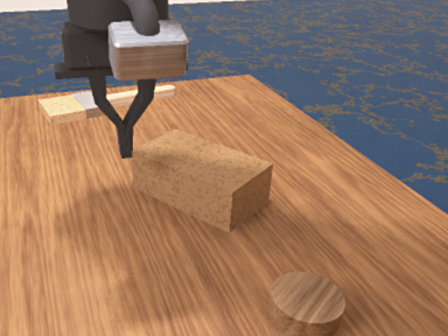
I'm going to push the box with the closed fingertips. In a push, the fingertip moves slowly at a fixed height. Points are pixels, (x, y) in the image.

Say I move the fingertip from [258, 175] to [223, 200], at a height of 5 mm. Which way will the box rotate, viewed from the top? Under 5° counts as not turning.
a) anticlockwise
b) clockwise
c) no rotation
b
